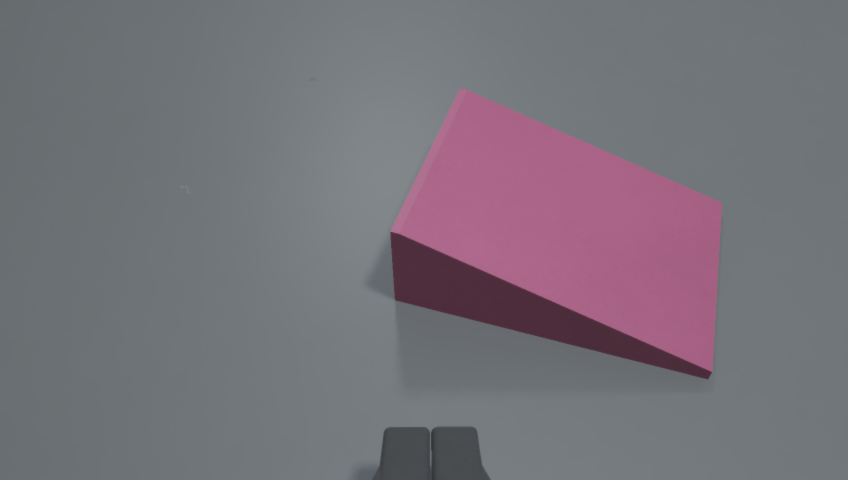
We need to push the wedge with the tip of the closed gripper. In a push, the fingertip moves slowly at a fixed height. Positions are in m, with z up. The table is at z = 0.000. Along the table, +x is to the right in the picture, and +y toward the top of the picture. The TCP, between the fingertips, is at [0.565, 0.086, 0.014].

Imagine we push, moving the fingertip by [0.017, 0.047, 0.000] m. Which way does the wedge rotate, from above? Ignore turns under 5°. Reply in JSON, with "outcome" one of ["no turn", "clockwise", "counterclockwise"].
{"outcome": "no turn"}

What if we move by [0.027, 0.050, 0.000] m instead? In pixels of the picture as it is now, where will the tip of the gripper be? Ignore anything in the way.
[551, 261]

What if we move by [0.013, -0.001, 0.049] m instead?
[538, 319]
